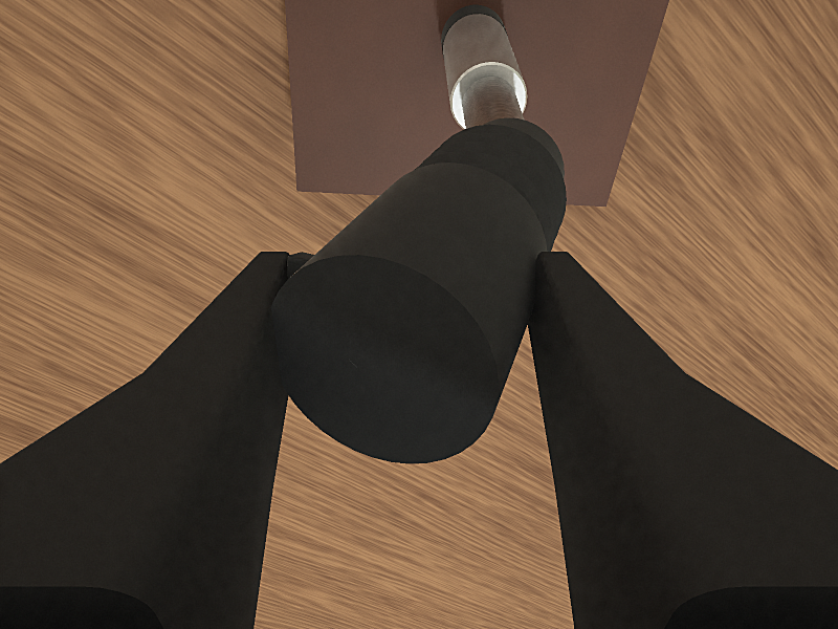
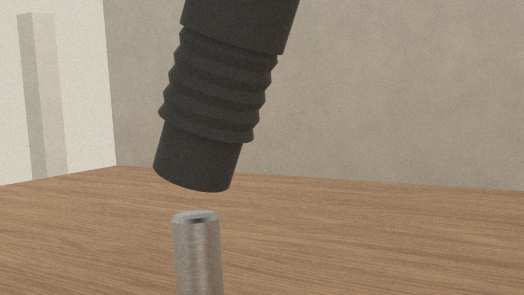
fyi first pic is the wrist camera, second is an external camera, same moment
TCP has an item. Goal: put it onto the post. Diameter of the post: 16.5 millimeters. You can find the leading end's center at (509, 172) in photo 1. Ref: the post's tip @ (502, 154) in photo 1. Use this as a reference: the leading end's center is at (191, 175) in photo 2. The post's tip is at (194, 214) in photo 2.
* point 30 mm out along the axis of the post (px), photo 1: (517, 216)
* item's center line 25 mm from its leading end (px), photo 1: (485, 208)
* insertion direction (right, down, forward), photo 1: [-0.01, -0.66, 0.75]
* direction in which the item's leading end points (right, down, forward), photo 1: [0.33, -0.49, 0.81]
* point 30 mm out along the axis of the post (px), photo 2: (188, 126)
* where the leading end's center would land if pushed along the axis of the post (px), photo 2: (194, 215)
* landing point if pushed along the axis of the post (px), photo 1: (502, 146)
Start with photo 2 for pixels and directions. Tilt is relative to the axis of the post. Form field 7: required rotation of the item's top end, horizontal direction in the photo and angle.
Left, 19.1°
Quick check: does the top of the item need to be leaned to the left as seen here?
Yes.
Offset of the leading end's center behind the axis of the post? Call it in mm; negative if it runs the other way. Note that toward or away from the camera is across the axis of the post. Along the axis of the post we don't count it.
-2
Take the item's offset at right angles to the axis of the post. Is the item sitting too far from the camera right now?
No
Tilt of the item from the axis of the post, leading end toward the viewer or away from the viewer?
away
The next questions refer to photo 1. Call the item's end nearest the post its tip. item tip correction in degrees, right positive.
-16.0
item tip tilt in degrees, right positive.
16.0
